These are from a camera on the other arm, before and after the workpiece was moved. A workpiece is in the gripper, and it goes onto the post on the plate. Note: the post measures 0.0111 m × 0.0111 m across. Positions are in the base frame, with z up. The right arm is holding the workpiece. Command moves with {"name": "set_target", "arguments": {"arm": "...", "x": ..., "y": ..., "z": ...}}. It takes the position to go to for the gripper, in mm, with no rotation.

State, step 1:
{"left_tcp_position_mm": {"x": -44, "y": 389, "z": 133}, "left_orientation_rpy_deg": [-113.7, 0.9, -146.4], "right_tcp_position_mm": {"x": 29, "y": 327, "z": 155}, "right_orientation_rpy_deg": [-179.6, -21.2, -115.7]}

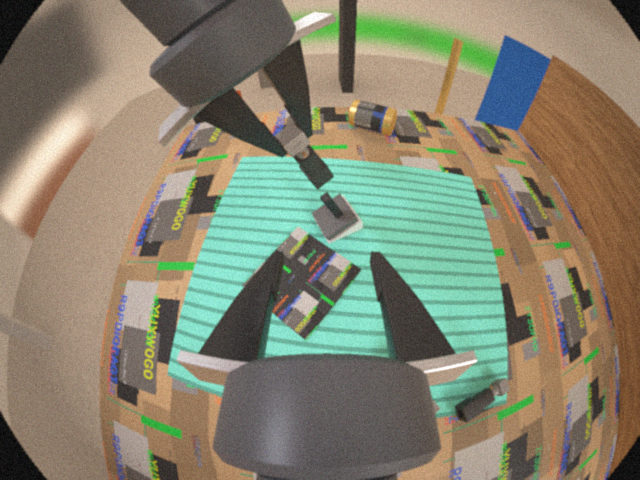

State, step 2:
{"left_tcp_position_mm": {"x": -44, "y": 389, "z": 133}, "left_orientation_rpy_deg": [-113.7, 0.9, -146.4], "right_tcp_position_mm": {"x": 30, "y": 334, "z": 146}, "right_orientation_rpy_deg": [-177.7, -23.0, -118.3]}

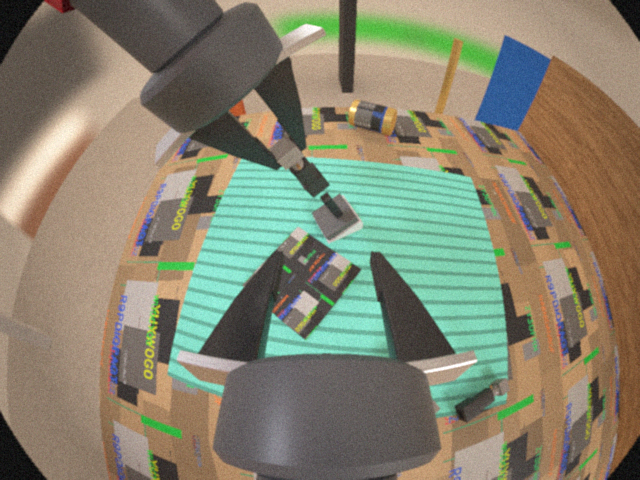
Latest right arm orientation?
[-177.7, -23.0, -118.3]
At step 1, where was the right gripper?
{"x": 29, "y": 327, "z": 155}
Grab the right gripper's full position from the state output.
{"x": 30, "y": 334, "z": 146}
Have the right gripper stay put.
{"name": "set_target", "arguments": {"arm": "right", "x": 30, "y": 334, "z": 146}}
